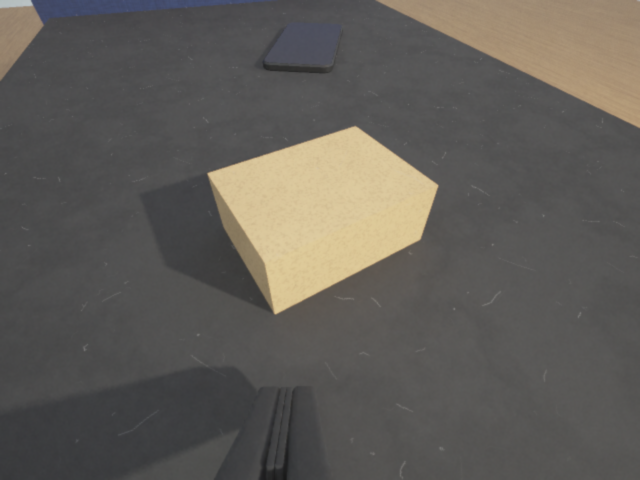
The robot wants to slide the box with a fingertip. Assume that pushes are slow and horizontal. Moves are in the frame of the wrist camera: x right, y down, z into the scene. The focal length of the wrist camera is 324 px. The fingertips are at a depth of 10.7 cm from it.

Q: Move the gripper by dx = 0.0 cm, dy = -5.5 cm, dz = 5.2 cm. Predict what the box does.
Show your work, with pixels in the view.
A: The push goes from [287, 408] to [297, 240].
In the view, it goes mostly up.
The center of mass is at [320, 208]. Projected to the push's height, it's at [320, 213].
The push's line passes left of the center of mass.
Pushing up, left of the center of mass, turns it clockwise.
Answer: It slides, and turns clockwise by about 25° (seen from above).

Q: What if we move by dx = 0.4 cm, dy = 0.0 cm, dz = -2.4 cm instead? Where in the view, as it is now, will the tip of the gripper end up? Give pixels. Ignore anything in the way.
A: [294, 457]

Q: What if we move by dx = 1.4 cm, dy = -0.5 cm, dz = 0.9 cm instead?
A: [328, 381]
